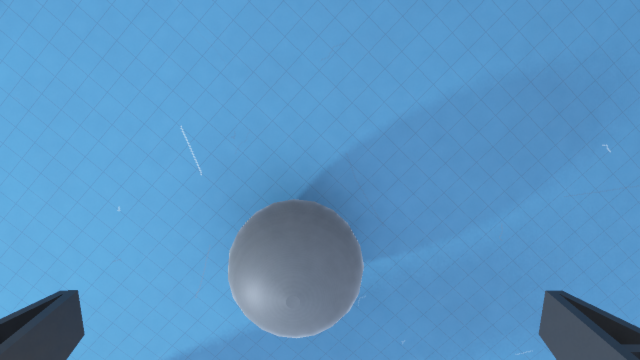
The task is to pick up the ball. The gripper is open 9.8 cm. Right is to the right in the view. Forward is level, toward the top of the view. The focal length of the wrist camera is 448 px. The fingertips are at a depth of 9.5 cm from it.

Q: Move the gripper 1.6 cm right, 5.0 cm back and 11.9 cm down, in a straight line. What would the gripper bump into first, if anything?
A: The ball
